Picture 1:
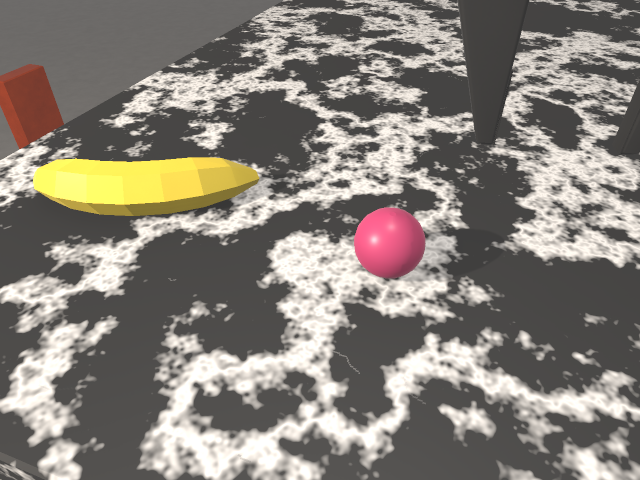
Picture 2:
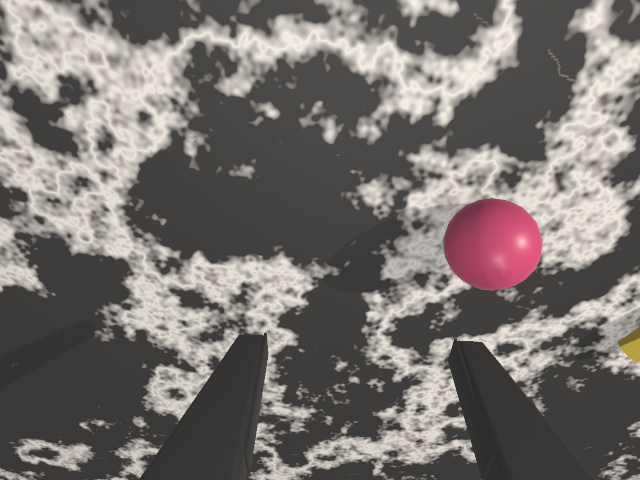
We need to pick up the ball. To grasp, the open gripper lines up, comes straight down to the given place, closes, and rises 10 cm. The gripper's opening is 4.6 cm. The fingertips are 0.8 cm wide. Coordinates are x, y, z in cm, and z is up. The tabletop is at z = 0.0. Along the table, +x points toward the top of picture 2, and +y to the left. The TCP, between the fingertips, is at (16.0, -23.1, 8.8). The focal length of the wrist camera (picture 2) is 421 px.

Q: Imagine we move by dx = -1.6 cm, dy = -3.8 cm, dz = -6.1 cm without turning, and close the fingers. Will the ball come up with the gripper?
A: No.
